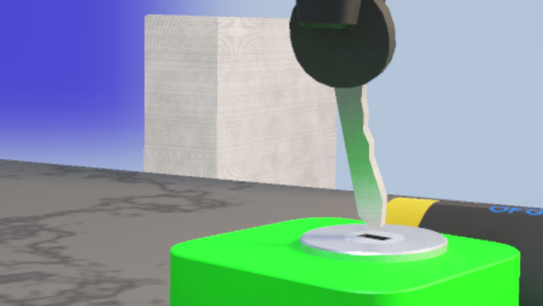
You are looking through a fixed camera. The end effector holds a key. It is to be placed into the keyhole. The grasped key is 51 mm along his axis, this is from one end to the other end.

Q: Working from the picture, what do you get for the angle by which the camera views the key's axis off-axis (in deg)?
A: 69.6
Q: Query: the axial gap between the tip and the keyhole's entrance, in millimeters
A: 2.4
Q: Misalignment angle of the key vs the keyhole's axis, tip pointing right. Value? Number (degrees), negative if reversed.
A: 11.2
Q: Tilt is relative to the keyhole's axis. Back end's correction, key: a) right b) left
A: a
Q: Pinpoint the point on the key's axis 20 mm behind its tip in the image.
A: (361, 134)
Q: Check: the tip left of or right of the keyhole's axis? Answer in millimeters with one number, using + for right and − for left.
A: 0.8
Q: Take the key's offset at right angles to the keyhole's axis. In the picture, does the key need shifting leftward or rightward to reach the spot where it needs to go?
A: It needs shifting leftward.
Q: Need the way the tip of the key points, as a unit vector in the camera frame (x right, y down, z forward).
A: [0.15, 0.95, 0.28]
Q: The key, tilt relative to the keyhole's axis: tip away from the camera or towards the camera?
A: away
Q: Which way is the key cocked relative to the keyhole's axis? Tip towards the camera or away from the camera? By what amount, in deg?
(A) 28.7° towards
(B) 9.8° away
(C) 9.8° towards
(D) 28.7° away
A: B
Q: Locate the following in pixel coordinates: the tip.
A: (378, 226)
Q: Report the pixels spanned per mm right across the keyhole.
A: 4.8
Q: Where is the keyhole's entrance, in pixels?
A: (374, 237)
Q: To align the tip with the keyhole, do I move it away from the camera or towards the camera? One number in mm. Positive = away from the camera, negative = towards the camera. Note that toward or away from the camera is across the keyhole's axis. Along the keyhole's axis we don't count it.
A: 0.6
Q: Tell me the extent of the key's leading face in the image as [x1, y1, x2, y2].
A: [371, 223, 384, 229]
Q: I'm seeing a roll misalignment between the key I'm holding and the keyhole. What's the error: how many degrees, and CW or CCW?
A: 17.4° CCW
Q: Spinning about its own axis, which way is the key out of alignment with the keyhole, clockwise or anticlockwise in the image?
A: It's out anticlockwise.
